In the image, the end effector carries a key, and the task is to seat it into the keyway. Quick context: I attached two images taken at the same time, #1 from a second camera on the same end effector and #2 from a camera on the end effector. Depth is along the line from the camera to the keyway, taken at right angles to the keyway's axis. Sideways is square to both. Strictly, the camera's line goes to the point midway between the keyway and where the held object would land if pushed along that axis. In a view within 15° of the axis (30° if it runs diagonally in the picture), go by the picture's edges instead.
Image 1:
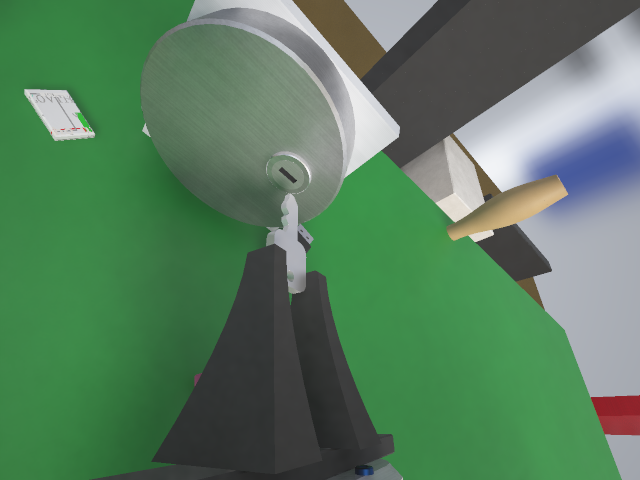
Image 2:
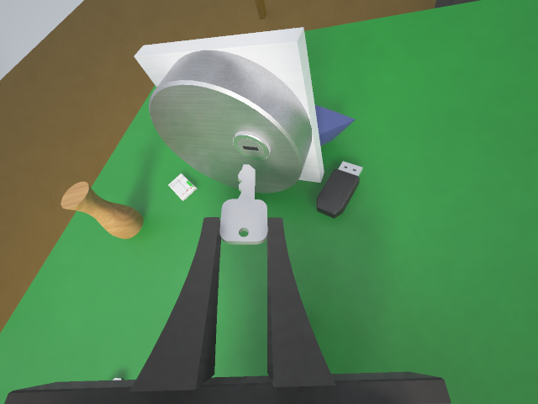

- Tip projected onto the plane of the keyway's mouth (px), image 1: [299, 177]
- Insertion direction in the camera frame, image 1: [0.24, -0.70, 0.67]
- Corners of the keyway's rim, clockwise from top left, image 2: [242, 145], [257, 147], [258, 150], [244, 149]
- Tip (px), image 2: [246, 165]
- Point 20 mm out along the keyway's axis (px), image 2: [235, 181]
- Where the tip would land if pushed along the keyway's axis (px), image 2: [255, 144]
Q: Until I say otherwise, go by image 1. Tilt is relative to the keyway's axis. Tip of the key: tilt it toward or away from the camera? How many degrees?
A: Away, 6°
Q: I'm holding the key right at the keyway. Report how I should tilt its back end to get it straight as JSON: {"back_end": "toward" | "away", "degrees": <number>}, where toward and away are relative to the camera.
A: {"back_end": "toward", "degrees": 6}
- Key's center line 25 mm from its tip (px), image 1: [287, 253]
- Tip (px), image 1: [289, 196]
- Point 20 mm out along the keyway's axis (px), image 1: [270, 204]
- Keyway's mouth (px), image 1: [287, 175]
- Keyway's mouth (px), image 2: [250, 148]
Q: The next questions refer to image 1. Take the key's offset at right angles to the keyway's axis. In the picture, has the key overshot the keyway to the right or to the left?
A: It has overshot to the right.
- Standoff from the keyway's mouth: 12.8 mm
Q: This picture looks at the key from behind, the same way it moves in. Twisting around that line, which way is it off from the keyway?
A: Clockwise.
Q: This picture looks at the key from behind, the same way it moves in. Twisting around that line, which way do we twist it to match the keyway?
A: Counterclockwise.
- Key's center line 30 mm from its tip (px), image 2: [244, 225]
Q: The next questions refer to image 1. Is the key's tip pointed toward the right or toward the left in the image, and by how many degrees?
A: Toward the left, 20°
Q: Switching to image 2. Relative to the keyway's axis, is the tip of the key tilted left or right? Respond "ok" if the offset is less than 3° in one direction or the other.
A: Left
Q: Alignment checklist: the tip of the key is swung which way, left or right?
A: left
